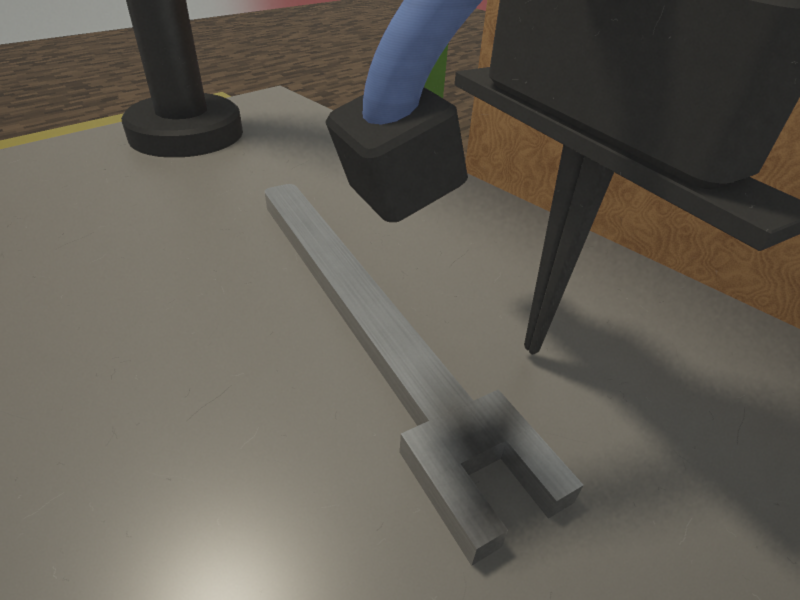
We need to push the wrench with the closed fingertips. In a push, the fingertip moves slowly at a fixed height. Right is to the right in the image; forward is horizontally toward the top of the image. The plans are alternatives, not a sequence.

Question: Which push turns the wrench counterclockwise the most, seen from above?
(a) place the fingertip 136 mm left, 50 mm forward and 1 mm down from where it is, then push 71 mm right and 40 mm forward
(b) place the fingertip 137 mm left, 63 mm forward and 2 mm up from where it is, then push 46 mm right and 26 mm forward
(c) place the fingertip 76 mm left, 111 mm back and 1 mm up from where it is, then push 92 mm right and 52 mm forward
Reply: (c)

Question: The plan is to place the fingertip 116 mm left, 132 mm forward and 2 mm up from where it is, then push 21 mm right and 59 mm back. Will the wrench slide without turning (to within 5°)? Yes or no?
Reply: Yes

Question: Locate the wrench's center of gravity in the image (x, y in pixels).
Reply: [374, 320]

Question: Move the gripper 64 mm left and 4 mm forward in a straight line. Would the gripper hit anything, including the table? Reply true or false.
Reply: true

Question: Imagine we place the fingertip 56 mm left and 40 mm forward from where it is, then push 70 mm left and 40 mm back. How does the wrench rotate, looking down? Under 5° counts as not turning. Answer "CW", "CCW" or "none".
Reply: CCW

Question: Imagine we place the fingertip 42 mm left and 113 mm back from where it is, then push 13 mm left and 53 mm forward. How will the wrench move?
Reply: It slides along with almost no turn.

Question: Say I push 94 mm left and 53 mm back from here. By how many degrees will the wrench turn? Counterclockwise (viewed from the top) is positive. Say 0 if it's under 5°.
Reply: -25

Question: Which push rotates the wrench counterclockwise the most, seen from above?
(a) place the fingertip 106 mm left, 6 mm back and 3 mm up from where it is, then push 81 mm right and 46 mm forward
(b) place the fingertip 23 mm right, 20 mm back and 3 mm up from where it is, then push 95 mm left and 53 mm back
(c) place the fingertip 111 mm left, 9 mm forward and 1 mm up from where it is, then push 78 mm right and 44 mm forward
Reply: (a)

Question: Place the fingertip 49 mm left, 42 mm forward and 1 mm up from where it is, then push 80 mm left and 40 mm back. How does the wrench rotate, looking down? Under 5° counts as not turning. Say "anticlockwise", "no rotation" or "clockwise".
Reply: anticlockwise

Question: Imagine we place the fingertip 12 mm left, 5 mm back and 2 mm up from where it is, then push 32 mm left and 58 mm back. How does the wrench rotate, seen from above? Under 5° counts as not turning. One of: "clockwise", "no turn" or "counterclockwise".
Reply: clockwise
